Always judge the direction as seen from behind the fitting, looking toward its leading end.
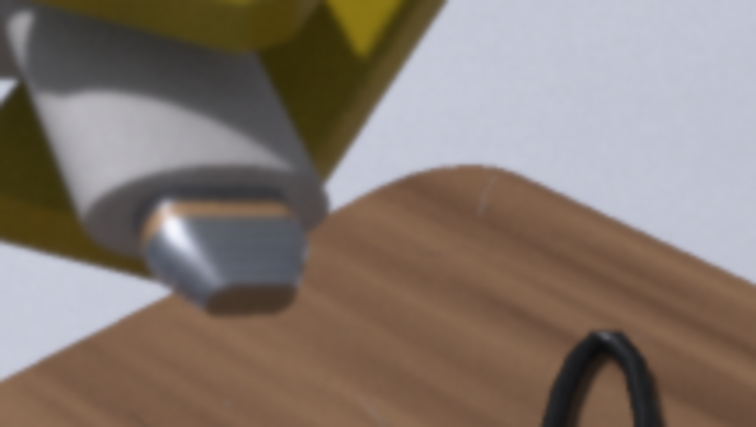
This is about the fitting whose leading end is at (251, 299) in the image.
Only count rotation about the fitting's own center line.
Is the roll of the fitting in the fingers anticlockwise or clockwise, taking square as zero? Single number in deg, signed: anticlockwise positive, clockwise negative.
+14
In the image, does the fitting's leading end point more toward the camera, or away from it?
toward
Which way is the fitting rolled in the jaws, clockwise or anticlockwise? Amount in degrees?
anticlockwise, 14 degrees
